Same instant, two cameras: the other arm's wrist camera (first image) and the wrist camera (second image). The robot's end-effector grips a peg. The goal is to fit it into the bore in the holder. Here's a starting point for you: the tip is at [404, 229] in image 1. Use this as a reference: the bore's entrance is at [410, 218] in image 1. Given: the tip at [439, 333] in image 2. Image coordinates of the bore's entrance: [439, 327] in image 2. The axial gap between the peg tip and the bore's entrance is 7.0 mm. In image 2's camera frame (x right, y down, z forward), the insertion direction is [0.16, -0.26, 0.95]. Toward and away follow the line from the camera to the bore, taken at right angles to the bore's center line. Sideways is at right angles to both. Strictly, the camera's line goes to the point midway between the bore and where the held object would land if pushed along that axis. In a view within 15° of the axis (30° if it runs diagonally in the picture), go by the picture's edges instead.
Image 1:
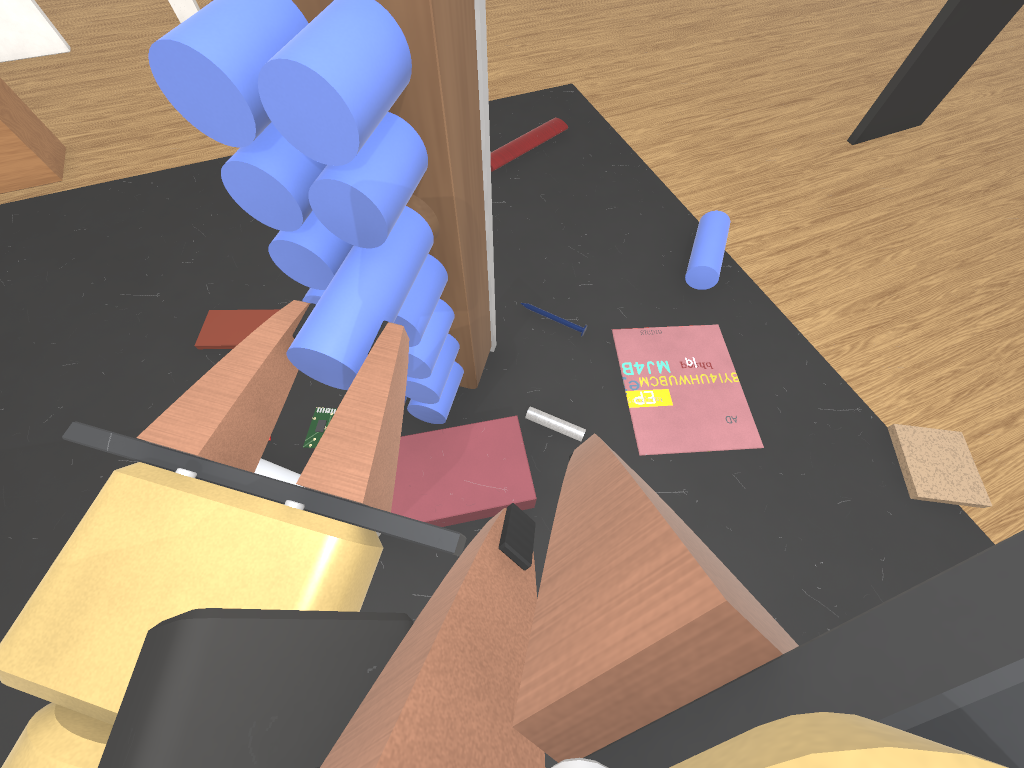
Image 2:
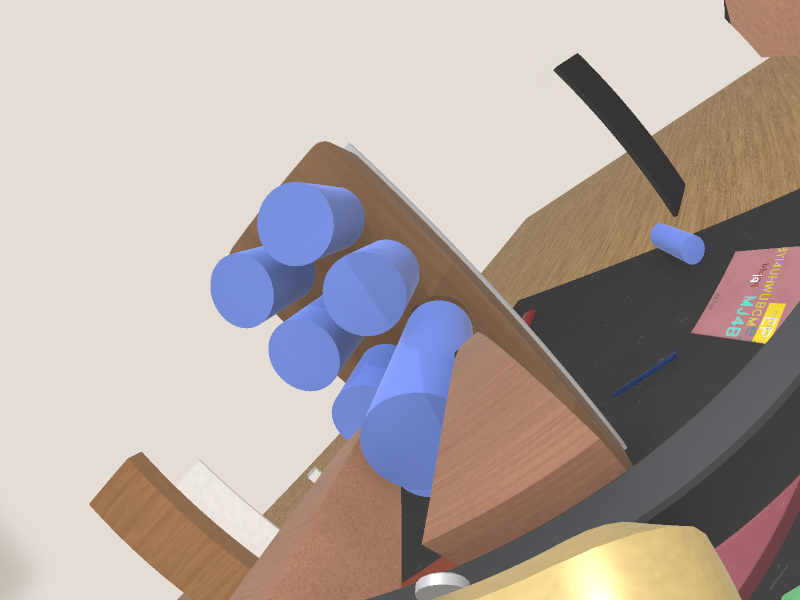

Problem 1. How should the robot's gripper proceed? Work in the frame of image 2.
It's lined up and straight, so push it straight in.
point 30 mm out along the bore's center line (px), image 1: [382, 268]
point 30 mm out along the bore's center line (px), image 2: [435, 355]
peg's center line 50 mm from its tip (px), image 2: [429, 395]
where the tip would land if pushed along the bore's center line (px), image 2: [440, 327]
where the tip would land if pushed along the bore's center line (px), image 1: [410, 219]
